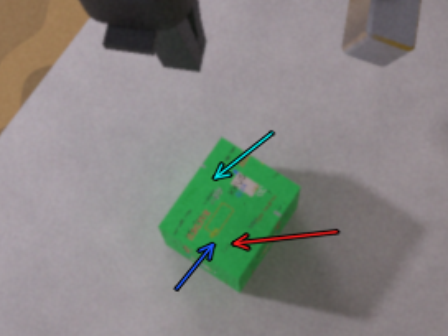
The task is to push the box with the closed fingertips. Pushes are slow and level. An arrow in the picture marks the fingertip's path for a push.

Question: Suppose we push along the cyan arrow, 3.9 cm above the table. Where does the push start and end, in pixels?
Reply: From (271, 133) to (215, 177)

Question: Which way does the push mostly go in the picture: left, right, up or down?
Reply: left

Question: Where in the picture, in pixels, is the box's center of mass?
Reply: (230, 216)

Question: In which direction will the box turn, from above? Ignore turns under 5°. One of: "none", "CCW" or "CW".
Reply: CCW
